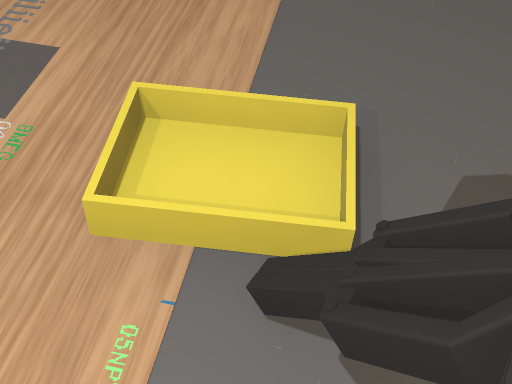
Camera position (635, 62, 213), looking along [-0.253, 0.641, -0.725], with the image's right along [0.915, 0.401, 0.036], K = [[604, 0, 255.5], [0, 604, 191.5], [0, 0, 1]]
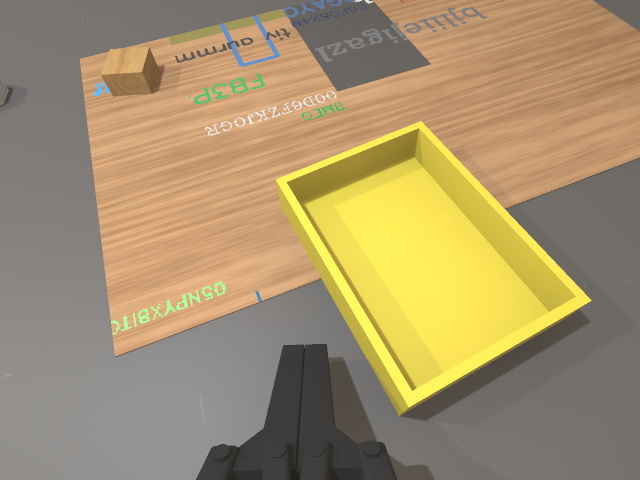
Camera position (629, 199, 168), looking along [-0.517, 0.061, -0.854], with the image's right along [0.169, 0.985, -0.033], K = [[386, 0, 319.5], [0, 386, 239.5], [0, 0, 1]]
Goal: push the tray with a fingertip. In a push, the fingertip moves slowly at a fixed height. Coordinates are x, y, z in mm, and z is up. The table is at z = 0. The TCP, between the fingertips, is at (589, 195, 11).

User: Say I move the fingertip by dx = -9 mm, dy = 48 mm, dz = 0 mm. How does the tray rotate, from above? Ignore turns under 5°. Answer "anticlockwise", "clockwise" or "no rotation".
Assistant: anticlockwise

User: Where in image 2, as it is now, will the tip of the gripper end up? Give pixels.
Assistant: (414, 318)
